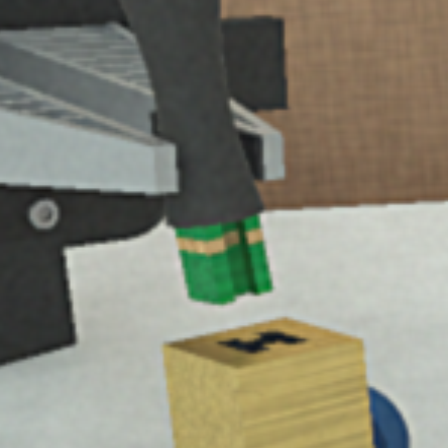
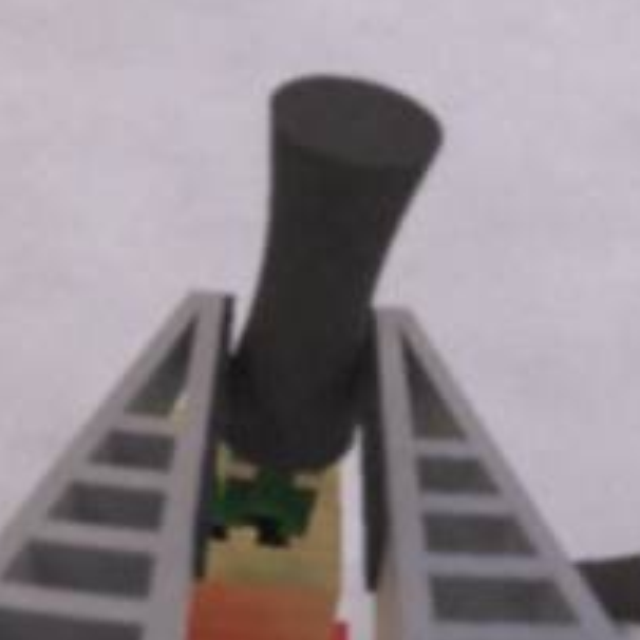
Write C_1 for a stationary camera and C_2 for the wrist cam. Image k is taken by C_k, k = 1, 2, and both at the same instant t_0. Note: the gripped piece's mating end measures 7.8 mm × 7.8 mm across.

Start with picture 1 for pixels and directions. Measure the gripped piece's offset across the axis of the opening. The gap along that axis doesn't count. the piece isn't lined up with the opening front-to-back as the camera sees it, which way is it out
back, away from the camera
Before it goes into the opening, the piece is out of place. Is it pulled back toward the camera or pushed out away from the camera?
Pushed out
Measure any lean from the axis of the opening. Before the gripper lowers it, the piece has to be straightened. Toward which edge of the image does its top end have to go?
Right
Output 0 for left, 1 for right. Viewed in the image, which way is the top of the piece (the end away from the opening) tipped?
0
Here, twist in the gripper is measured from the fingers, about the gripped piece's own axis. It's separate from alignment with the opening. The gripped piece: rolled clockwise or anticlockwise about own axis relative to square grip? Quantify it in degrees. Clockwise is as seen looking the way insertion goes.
0 degrees
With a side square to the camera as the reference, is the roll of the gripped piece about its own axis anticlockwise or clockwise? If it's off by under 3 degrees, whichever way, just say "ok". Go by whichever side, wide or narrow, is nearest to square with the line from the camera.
anticlockwise
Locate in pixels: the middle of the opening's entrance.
[262, 341]
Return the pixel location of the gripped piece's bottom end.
[231, 295]
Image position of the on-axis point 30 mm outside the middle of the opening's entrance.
[237, 107]
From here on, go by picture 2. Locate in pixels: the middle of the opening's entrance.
[244, 511]
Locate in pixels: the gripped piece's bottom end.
[262, 501]
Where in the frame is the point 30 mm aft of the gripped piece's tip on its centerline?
[329, 229]
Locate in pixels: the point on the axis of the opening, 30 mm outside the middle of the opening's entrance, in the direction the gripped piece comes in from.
[280, 245]
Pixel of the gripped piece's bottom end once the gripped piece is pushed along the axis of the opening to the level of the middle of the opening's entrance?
[255, 544]
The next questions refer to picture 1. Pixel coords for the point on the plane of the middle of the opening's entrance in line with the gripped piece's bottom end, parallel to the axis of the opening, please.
[236, 338]
